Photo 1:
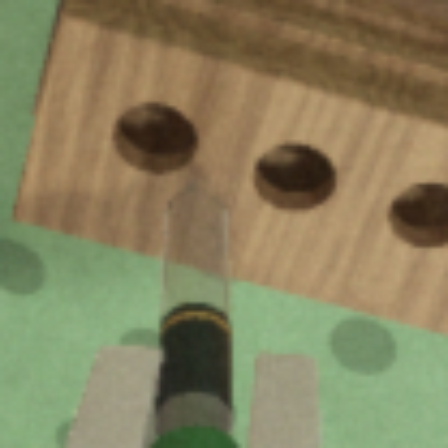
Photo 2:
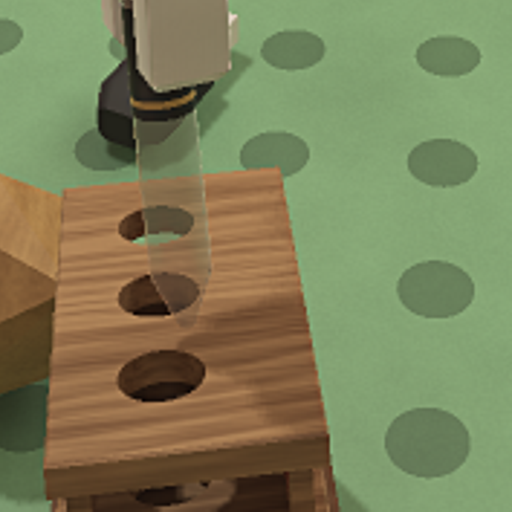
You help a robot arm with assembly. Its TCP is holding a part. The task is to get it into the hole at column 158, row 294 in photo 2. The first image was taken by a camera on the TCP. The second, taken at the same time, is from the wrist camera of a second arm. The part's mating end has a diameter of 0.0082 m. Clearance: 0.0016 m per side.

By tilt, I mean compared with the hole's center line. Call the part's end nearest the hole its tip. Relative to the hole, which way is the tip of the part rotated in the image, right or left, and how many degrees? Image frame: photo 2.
Right, 2 degrees
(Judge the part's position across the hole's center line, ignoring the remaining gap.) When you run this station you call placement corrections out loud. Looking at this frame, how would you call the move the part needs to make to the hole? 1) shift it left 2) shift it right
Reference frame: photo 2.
1
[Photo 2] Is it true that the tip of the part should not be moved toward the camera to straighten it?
Yes
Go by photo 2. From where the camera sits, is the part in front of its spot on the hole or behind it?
in front
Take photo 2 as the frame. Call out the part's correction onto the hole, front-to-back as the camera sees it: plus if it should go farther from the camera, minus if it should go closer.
+13 mm
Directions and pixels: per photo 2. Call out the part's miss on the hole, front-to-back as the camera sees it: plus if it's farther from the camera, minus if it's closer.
-13 mm
